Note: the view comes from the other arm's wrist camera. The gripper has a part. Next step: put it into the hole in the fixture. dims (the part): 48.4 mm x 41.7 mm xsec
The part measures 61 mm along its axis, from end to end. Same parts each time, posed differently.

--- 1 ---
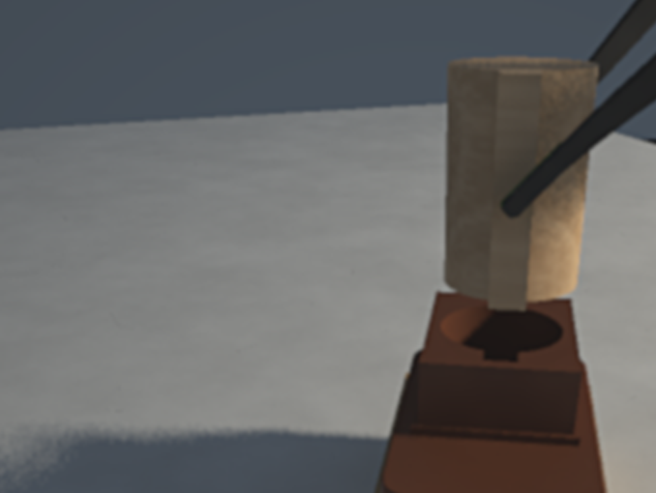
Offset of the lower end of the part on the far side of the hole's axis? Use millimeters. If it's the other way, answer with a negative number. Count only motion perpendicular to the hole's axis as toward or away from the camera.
-14.1
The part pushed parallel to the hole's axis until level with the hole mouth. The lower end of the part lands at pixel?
(505, 344)

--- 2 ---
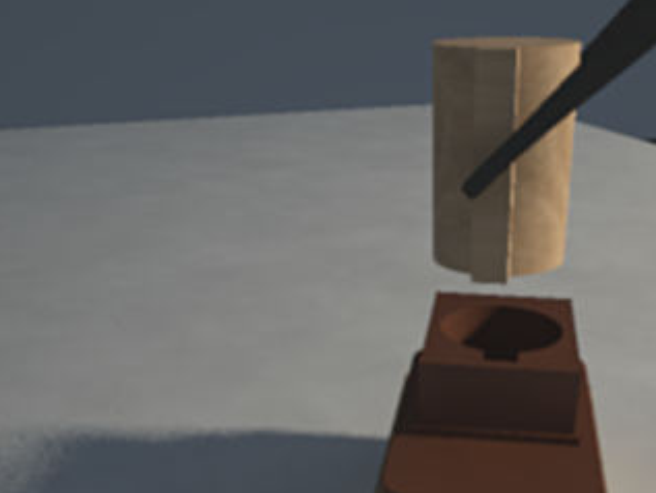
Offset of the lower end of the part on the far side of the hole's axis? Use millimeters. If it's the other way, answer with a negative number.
-6.0
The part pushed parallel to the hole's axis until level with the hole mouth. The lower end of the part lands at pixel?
(492, 334)

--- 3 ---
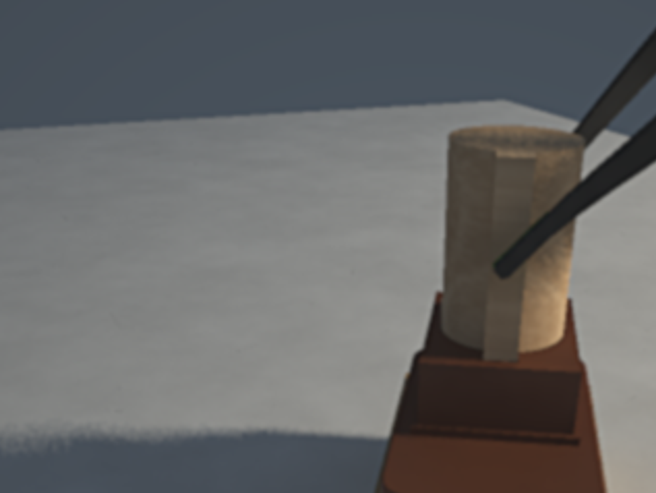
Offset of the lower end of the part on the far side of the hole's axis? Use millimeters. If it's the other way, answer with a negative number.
0.0
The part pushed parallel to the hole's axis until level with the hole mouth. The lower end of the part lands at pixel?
(501, 327)

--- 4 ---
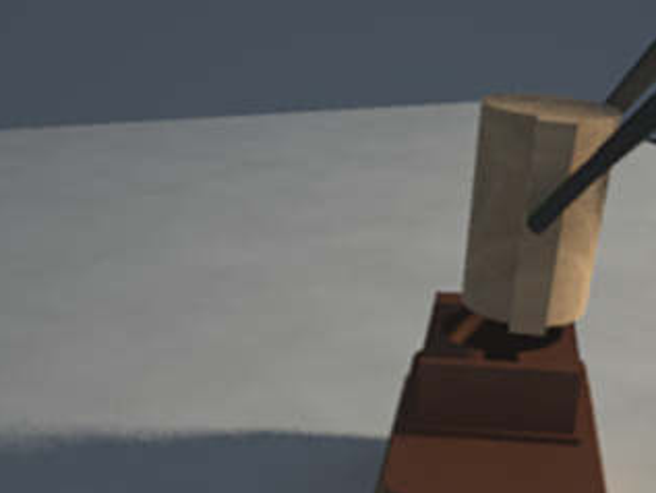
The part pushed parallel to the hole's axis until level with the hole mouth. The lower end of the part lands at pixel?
(520, 328)
